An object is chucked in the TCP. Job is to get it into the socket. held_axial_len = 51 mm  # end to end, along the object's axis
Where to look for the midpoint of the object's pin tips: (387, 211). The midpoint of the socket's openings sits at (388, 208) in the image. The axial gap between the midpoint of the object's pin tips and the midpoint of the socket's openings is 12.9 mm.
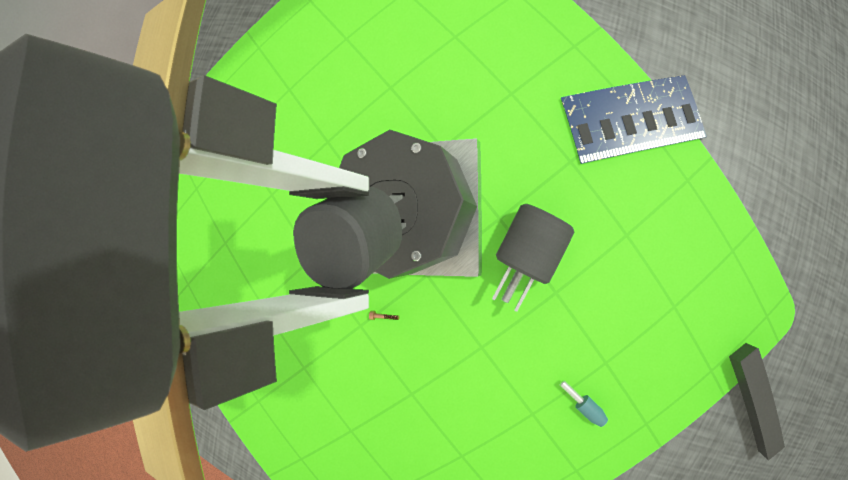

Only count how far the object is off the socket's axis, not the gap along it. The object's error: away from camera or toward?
Toward the camera.
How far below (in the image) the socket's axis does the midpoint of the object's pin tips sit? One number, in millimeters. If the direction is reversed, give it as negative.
1.3
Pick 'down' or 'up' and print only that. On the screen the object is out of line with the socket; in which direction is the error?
down
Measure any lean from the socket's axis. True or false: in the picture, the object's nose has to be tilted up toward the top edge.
False
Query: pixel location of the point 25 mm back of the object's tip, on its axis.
(361, 227)
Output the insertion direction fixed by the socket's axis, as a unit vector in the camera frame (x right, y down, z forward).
[0.34, 0.00, 0.94]
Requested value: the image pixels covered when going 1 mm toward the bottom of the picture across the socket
2.1
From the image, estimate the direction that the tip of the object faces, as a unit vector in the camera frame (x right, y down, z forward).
[0.35, -0.33, 0.88]
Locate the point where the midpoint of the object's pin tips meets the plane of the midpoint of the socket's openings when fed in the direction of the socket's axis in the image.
(398, 213)
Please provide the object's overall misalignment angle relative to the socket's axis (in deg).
19.7
